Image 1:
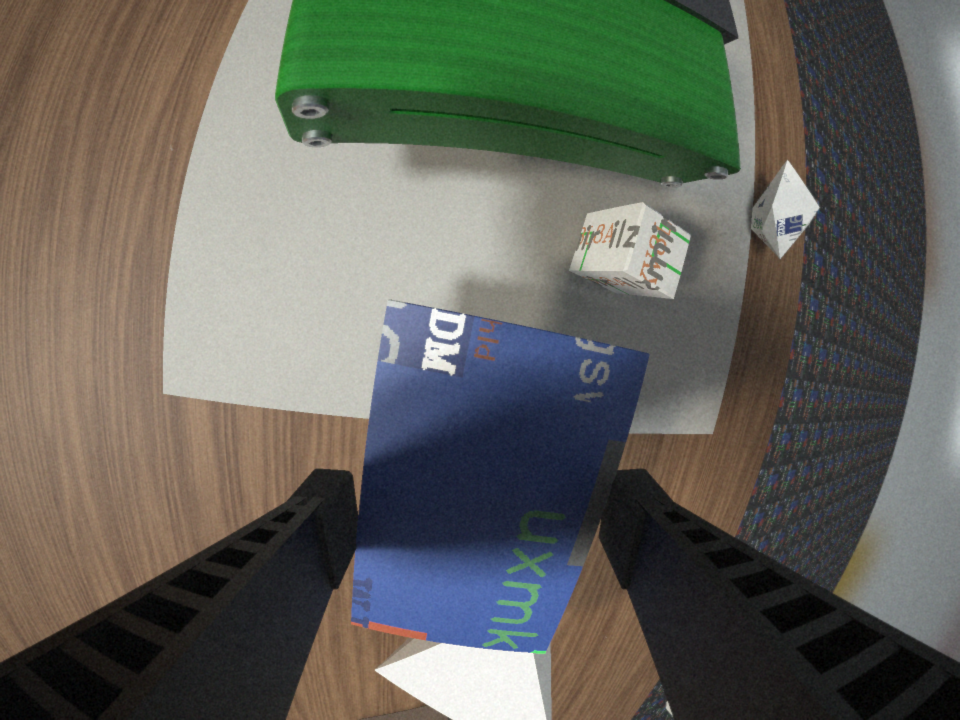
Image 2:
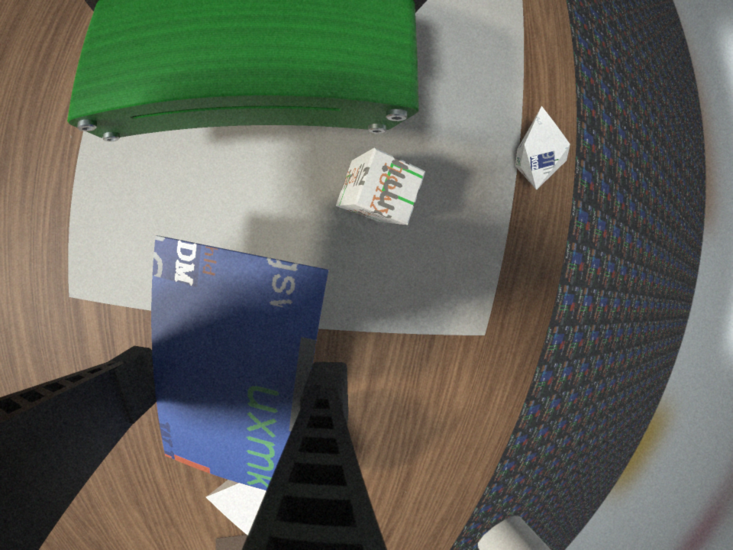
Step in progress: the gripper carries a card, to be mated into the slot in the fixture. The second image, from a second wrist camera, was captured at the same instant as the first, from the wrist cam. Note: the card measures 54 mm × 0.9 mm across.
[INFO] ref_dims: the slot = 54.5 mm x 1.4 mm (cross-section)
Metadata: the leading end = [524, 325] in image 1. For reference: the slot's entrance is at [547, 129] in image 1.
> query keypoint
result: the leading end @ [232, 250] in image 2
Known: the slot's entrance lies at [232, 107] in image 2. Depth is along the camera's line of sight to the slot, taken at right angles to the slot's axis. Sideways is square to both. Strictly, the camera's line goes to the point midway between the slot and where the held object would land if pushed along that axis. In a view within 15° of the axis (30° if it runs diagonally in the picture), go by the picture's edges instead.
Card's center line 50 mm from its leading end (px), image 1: [474, 544]
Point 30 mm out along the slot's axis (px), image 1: [547, 293]
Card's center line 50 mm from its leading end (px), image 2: [222, 405]
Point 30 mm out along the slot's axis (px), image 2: [229, 227]
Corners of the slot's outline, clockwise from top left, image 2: [134, 116], [336, 108], [335, 110], [136, 117]
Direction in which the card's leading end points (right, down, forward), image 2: [0.20, -0.97, -0.15]
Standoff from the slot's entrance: 36.6 mm
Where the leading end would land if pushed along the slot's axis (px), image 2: [233, 117]
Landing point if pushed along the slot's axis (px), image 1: [526, 141]
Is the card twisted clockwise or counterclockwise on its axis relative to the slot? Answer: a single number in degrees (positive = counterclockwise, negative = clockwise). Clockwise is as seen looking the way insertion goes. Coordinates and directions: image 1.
18
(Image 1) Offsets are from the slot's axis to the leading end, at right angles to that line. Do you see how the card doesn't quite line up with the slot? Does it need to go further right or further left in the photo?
It needs to go further right.
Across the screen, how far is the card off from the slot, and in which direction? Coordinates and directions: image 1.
4.0 mm to the left
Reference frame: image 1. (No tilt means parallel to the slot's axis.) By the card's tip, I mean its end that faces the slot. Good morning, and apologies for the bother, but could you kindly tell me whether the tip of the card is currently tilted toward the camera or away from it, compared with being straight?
Away
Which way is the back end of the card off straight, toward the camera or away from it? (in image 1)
Toward the camera, by 4°.
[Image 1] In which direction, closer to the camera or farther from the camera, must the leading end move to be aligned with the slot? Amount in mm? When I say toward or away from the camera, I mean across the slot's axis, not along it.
Closer, 7.3 mm
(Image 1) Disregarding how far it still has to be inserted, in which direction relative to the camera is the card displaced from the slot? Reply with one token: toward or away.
away
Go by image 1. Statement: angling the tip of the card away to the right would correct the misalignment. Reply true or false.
false
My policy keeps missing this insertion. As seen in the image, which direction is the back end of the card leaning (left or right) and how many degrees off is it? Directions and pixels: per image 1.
Left, 10 degrees
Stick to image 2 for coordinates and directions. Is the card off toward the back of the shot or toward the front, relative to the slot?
Toward the back
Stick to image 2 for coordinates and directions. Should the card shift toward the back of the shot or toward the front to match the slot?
Toward the front
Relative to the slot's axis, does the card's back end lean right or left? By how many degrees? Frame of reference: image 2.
Left, 11°
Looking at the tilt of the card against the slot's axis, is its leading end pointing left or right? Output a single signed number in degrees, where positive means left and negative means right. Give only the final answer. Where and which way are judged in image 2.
-11
